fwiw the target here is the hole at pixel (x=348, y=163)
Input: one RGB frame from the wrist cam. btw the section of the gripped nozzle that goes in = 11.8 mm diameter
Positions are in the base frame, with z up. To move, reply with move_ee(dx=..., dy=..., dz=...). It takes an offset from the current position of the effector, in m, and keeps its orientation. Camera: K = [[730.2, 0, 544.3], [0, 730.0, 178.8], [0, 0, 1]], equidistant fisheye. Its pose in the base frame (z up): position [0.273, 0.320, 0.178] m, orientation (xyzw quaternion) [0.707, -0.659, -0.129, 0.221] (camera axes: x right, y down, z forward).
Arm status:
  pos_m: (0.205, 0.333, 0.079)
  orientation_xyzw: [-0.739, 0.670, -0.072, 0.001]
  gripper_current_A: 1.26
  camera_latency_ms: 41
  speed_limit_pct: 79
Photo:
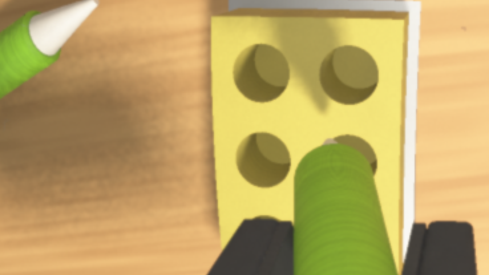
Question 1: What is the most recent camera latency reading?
41 ms

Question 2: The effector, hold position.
move_ee(dx=0.000, dy=0.000, dz=0.000)

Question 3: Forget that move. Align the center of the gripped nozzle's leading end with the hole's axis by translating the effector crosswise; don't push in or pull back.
move_ee(dx=-0.007, dy=-0.003, dz=0.001)
